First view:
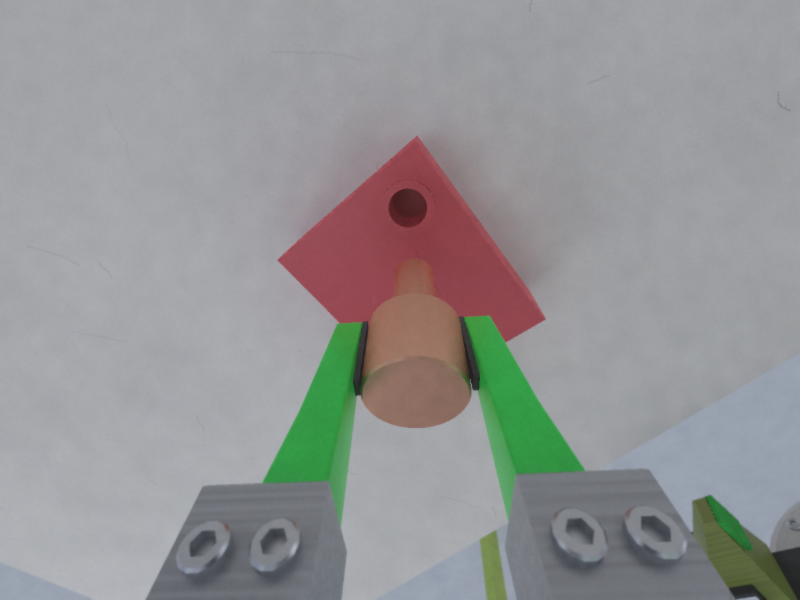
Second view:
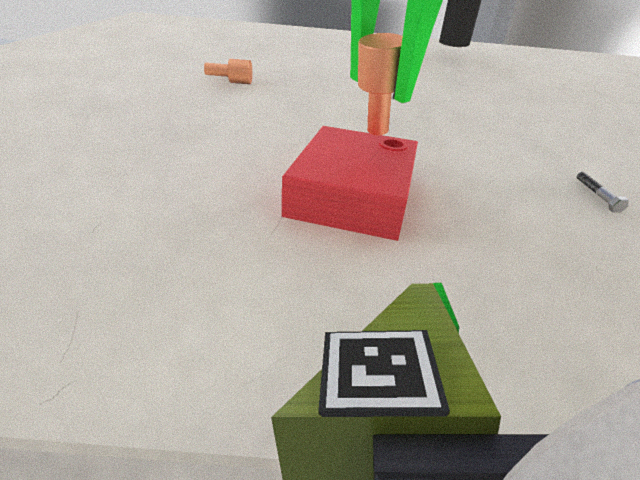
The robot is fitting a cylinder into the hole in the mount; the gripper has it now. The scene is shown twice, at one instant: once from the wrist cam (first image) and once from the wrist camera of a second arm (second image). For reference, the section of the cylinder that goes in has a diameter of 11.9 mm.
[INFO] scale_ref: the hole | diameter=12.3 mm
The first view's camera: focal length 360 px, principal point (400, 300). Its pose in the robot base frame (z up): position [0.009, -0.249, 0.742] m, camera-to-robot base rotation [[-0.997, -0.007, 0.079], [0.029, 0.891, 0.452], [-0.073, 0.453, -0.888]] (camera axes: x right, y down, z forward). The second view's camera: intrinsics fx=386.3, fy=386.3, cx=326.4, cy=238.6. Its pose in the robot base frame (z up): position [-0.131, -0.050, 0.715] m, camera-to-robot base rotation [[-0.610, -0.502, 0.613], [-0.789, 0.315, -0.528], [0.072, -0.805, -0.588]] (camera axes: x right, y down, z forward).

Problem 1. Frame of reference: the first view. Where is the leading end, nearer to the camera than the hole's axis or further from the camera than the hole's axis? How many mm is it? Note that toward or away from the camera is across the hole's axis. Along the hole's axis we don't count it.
further, 17 mm

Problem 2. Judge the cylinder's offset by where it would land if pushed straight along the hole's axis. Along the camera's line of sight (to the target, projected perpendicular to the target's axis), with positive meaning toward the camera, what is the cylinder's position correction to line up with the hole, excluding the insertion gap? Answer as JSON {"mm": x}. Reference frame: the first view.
{"mm": 17}

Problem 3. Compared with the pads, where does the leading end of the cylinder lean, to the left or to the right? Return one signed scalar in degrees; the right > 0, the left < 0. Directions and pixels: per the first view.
2

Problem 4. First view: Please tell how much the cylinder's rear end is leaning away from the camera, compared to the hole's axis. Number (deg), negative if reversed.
9

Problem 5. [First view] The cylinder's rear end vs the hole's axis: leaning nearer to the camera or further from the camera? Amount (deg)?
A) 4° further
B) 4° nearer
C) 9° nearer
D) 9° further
D

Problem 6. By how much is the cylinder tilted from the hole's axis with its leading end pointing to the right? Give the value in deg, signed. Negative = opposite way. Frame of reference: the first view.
-4

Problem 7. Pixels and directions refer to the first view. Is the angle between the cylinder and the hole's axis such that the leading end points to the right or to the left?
left
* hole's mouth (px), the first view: (407, 208)
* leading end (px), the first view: (413, 275)
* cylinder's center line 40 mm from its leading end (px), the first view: (415, 373)
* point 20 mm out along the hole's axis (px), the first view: (403, 225)
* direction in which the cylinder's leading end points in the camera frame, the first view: [0.02, -0.60, 0.80]
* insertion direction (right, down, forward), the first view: [0.07, -0.45, 0.89]
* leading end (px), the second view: (377, 129)
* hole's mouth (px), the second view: (393, 143)
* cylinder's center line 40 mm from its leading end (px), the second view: (382, 54)
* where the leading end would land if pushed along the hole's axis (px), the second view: (374, 150)
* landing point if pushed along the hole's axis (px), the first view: (415, 261)

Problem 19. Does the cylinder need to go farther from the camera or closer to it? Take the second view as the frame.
Farther from the camera, by 15 mm.

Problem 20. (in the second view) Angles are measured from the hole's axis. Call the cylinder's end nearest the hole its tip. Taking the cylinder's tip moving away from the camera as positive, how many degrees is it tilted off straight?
9°

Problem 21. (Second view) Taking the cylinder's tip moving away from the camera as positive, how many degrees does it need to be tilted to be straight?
-9°
